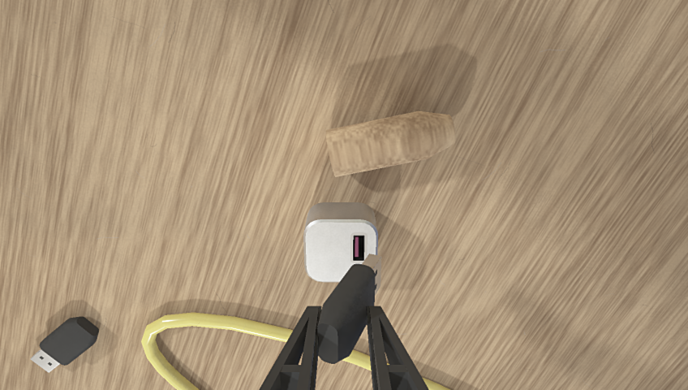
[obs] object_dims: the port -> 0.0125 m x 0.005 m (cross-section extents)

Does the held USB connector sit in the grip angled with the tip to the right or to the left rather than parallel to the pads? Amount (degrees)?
right, 22°
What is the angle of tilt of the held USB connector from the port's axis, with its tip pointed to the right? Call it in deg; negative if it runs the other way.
+22
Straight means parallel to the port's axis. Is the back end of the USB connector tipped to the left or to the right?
left
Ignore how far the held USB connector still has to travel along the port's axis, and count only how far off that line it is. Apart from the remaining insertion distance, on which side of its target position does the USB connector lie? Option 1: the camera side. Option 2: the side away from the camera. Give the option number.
1
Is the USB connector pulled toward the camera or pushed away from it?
pulled
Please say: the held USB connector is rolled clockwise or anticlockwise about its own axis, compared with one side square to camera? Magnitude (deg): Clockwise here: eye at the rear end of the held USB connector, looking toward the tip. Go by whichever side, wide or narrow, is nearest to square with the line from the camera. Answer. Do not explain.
anticlockwise, 26°
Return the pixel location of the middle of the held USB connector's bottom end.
[374, 269]
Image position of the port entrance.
[358, 248]
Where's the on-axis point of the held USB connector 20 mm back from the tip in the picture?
[353, 303]
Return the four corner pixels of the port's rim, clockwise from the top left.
[353, 235], [364, 235], [364, 260], [352, 260]
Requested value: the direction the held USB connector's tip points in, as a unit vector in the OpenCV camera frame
[0.38, -0.34, 0.86]
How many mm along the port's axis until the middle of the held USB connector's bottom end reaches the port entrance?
35.9 mm
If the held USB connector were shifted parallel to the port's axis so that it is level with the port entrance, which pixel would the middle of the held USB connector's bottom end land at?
[368, 224]
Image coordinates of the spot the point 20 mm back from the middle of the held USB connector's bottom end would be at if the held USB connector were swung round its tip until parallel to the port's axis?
[379, 305]
